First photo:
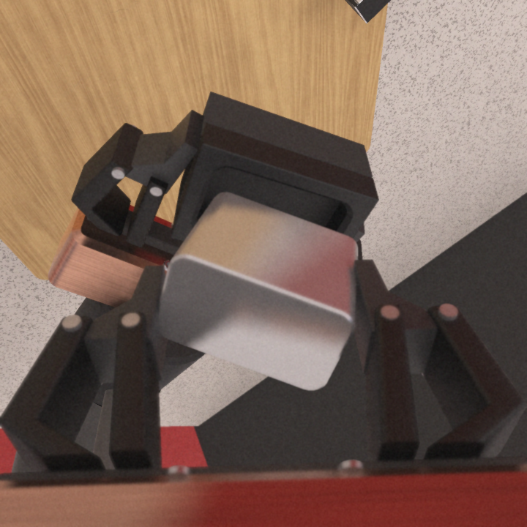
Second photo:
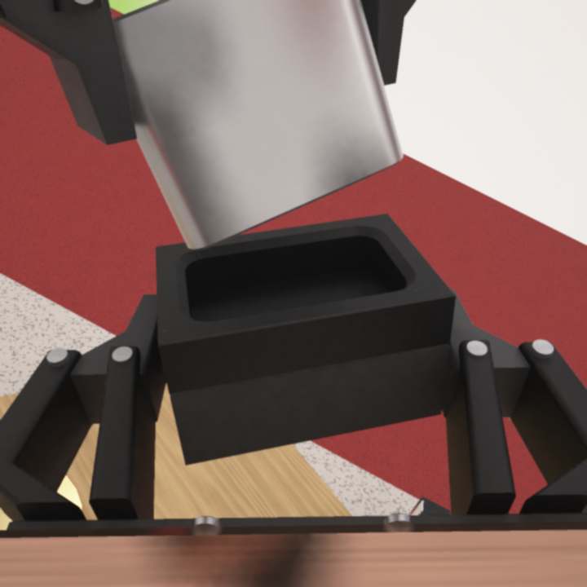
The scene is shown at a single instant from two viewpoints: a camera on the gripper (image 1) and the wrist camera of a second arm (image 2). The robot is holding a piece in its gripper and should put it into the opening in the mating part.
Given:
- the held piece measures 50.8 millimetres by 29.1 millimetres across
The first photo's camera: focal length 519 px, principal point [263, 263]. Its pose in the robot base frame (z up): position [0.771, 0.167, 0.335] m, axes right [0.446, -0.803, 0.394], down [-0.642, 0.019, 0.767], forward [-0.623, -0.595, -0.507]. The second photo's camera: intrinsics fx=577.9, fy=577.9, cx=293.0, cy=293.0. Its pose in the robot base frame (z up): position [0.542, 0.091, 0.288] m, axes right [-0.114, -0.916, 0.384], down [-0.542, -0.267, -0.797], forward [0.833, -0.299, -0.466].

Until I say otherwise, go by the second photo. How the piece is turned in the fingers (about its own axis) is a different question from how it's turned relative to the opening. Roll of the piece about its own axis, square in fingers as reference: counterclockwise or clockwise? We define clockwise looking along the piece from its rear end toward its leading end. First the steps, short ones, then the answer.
Across its leading end, its midline runs from [188, 237] to [382, 151]
Square in the fingers, that would run from [197, 244] to [365, 149]
So it's rolled about 19° clockwise
So: clockwise

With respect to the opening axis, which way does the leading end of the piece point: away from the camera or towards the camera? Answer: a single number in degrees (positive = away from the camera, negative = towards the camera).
-7

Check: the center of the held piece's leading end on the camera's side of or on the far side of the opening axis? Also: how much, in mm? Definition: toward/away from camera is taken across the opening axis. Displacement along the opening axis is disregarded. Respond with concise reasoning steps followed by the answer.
The second photo: leading end at [287, 193], opening at [291, 268]
The first photo: leading end at [276, 250], opening at [271, 220]
Let g be the gap along the axis, d the offset away from the second photo's camera, and s the offset to the right in the second photo
s ≈ 0.0 mm
In the second photo it looks 17.1 mm out along the axis: 0.86 g + 0.51 d = 17.1
In the first photo it looks 10.3 mm out along the axis: 0.64 g - 0.65 d + 0.42 s = 10.3
Solving: g = 18.5 mm, d = 2.4 mm
So: 2.4 mm to the far side

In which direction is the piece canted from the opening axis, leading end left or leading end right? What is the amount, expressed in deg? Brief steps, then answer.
Leading end at [287, 193]
30 mm back along its center line: [237, 62]
If it were straight, that would be at [278, 55]
The difference has a component of 42.4 px left
At about 4.87 px/mm, that's 42.4 / 4.87 = 8.7 mm
Its rear end leans asin(8.7 / 30) = 17° that way, so its leading end points right
So: 17° right

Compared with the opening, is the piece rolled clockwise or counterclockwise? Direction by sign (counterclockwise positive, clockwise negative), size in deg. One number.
5
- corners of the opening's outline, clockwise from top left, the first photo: [216, 166], [353, 209], [317, 264], [192, 230]
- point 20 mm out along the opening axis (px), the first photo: [272, 257]
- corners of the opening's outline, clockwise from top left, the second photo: [182, 254], [372, 226], [414, 283], [189, 319]
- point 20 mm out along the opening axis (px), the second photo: [287, 191]
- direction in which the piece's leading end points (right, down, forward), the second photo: [0.34, 0.84, 0.42]
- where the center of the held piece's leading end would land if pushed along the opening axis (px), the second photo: [291, 263]
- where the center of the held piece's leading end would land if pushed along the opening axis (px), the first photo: [275, 215]
